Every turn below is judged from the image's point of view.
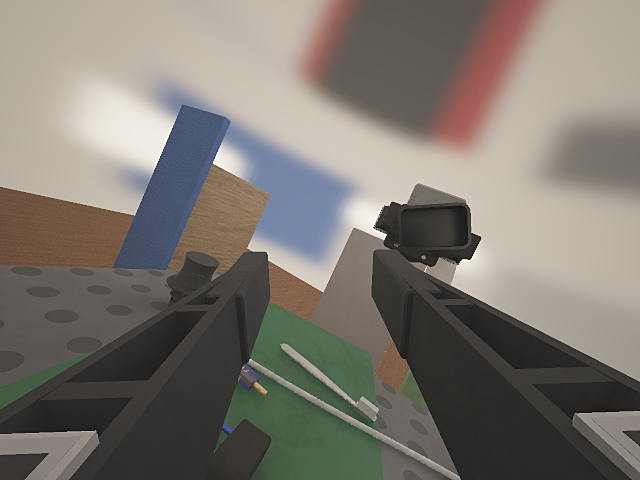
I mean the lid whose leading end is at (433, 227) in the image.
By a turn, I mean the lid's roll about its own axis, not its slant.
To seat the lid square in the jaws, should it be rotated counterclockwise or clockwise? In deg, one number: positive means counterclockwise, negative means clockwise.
-26.6
